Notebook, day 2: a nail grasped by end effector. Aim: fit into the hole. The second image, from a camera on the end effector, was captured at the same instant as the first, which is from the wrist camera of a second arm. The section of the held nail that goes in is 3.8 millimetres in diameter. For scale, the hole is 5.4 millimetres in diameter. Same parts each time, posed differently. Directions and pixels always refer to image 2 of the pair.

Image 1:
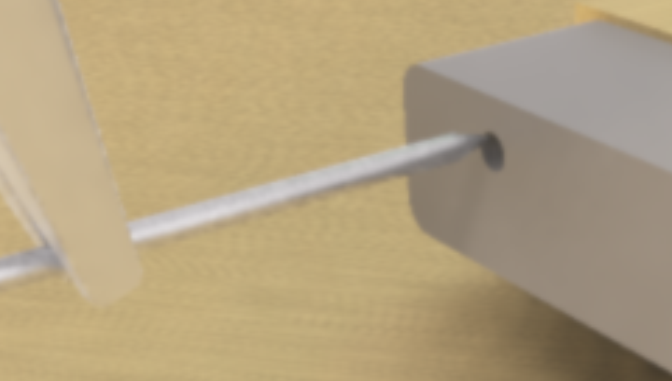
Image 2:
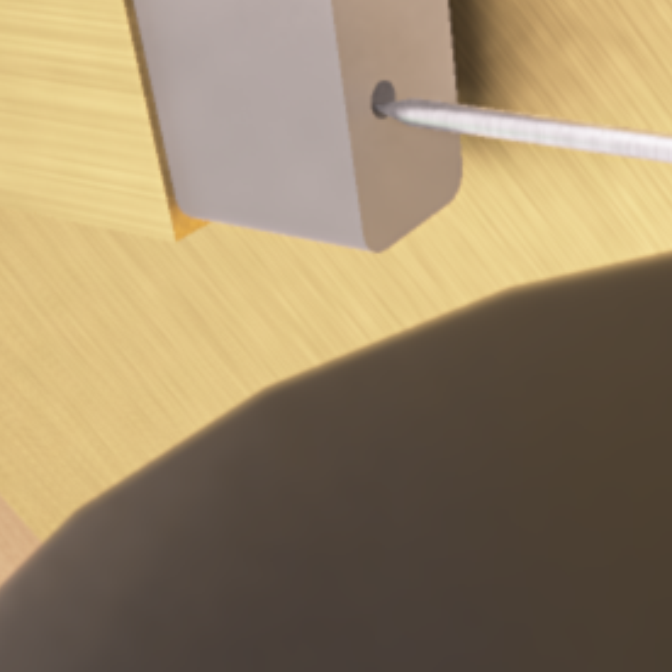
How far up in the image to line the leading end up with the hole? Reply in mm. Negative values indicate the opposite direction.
1
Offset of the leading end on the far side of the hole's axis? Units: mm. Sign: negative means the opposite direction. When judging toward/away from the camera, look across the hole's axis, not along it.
-2

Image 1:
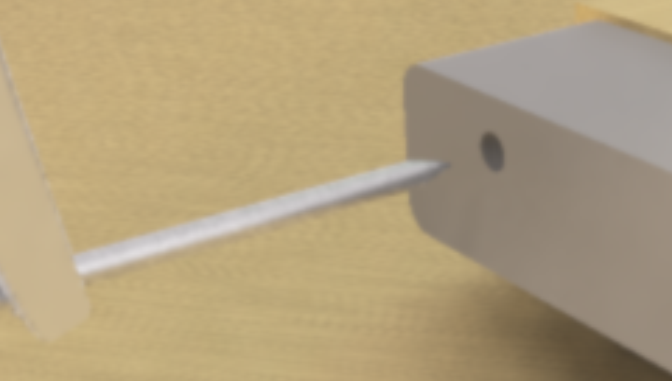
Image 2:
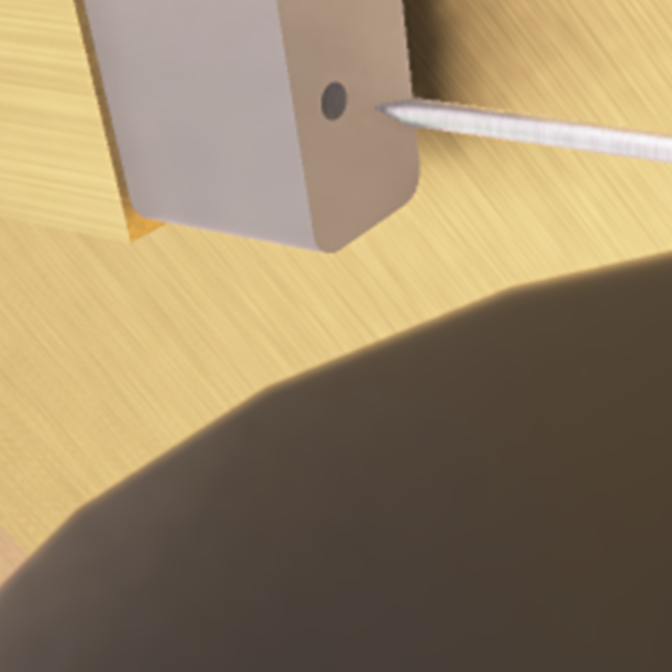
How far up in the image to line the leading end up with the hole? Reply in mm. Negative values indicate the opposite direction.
0
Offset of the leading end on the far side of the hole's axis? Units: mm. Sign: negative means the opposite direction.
0
